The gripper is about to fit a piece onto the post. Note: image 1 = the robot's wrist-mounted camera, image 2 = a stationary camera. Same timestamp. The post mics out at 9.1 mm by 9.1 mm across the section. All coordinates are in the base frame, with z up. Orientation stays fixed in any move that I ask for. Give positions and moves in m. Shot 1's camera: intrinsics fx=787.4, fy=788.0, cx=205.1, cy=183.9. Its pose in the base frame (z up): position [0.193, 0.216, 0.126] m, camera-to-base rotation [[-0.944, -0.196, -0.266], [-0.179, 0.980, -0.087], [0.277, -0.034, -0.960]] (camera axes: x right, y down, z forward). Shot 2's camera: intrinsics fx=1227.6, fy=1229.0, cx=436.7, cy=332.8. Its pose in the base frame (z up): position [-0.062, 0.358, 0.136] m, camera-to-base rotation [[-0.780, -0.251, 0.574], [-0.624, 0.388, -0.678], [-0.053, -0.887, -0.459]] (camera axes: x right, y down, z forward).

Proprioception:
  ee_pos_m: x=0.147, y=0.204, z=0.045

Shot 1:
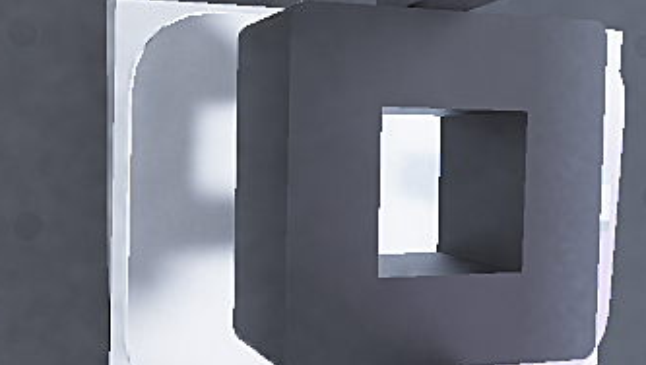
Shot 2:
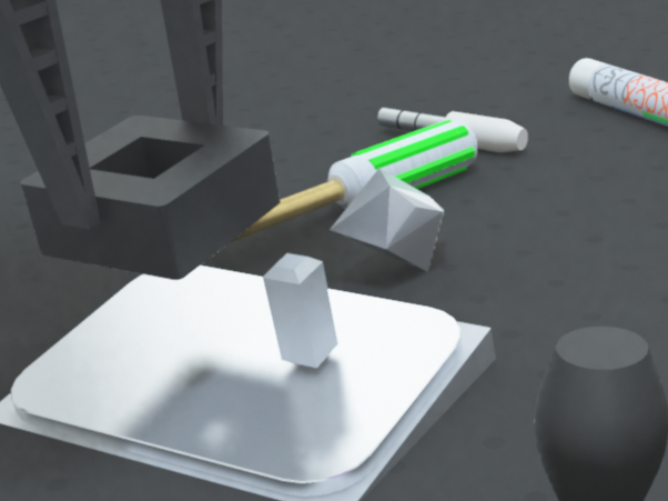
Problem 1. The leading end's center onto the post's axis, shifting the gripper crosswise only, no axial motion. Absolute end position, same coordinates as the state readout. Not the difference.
x=0.112, y=0.200, z=0.045
